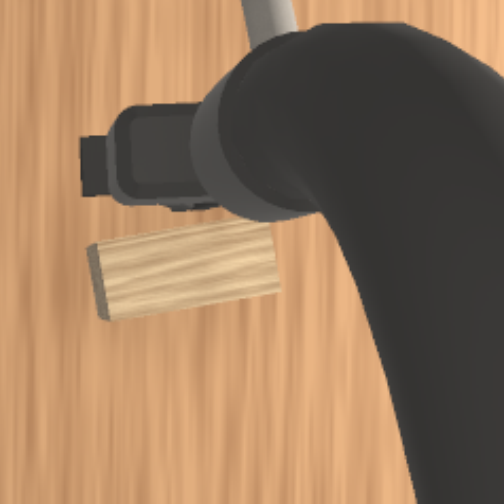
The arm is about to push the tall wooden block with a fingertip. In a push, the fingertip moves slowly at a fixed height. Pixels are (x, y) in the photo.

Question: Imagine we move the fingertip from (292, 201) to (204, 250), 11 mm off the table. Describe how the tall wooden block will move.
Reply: It slides along with almost no turn.
